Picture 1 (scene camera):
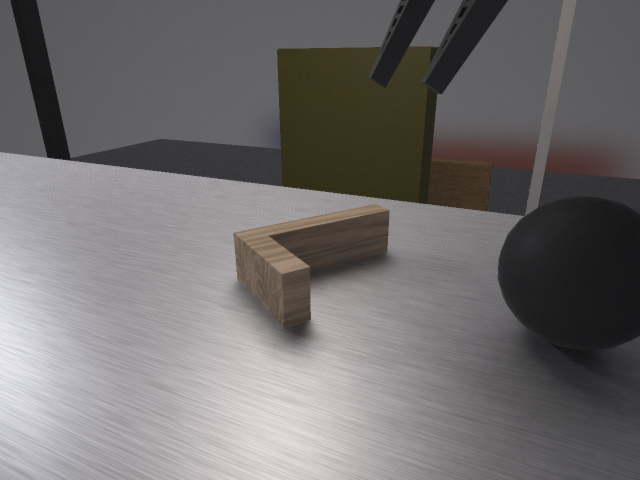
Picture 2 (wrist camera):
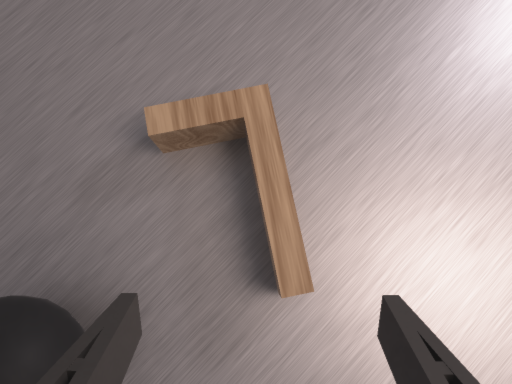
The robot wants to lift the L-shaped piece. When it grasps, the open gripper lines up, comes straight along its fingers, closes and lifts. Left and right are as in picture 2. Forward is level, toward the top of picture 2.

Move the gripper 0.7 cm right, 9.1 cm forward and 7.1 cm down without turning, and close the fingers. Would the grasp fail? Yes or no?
Yes
